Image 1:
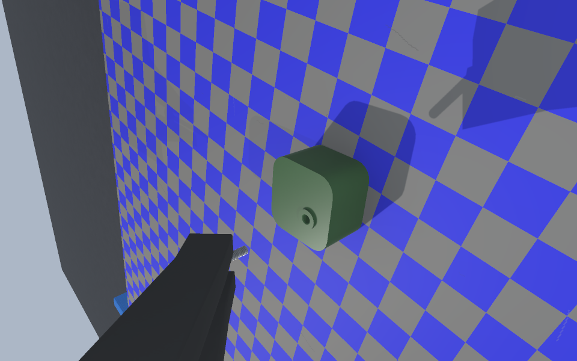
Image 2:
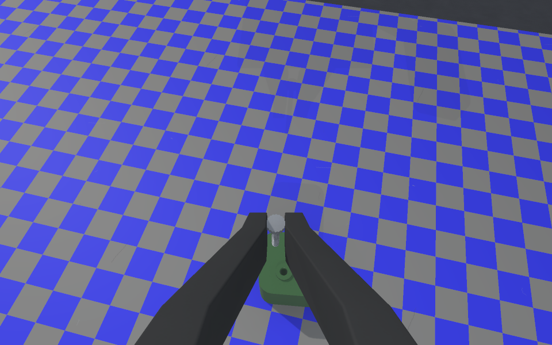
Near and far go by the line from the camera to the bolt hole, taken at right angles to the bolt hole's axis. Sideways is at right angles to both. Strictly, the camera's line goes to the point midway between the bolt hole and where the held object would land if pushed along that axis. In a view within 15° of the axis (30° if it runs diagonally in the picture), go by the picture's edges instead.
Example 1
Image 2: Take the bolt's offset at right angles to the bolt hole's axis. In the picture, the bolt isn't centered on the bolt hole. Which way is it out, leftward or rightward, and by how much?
Leftward, 5.3 mm

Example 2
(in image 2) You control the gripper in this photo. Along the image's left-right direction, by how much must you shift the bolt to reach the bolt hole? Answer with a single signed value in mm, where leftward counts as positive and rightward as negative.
-5.3 mm

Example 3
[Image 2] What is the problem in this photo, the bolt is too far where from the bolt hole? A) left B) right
A

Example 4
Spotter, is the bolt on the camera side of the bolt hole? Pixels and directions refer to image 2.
No
